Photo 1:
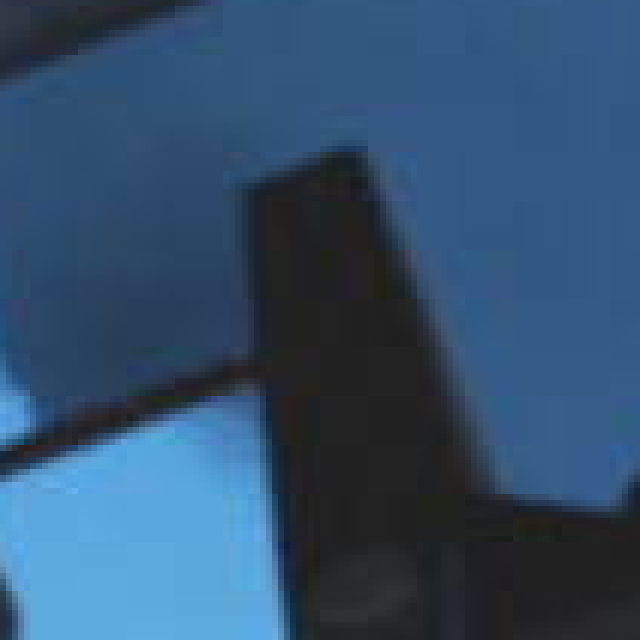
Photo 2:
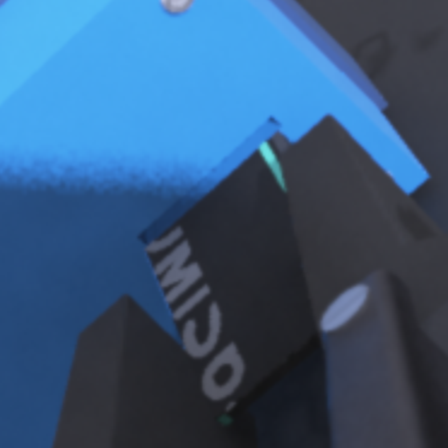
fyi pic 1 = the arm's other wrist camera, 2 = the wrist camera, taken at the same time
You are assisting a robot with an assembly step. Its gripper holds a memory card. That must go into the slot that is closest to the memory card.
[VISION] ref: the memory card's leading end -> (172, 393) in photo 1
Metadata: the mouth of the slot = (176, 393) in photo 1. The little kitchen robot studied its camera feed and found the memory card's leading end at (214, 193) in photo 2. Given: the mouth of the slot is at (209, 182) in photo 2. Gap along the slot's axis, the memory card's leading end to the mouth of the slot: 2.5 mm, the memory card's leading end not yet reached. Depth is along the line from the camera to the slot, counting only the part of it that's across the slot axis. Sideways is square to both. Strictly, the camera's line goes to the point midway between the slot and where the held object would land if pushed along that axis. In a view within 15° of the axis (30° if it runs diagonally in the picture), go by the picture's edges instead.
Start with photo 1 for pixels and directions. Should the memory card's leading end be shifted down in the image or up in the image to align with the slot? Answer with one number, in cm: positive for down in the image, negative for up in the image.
0.0
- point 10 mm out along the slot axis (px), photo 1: (156, 402)
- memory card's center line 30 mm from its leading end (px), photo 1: (103, 424)
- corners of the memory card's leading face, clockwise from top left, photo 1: (12, 437), (324, 319), (335, 347), (22, 465)
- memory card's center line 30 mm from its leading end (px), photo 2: (293, 345)
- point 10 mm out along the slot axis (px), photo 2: (232, 226)
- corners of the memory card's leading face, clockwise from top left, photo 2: (143, 248), (278, 128), (287, 137), (153, 256)
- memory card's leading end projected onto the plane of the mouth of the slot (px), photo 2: (209, 183)
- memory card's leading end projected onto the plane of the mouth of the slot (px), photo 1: (176, 390)
